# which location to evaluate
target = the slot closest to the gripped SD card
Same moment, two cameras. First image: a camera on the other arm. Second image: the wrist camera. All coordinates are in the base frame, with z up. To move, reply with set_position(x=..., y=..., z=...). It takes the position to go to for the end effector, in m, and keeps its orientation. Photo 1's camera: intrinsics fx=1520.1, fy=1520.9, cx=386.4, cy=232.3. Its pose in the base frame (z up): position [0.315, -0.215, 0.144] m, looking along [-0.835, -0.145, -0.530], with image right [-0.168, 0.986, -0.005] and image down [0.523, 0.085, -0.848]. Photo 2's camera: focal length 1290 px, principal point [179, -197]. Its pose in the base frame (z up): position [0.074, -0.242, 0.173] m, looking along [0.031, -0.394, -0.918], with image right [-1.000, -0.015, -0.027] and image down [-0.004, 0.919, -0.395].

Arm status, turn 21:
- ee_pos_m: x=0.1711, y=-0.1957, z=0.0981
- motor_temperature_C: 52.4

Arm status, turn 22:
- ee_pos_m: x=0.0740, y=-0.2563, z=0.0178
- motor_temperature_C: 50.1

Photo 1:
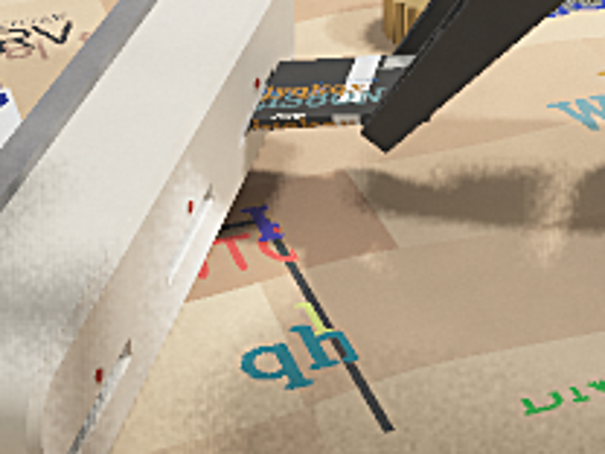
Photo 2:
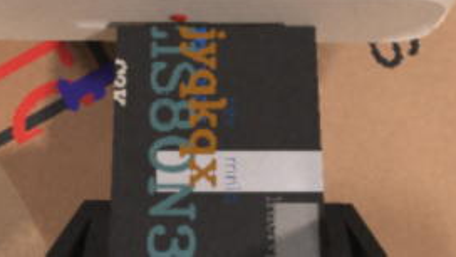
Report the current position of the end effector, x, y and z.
x=0.0740, y=-0.2563, z=0.0178
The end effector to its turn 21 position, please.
set_position(x=0.1711, y=-0.1957, z=0.0981)
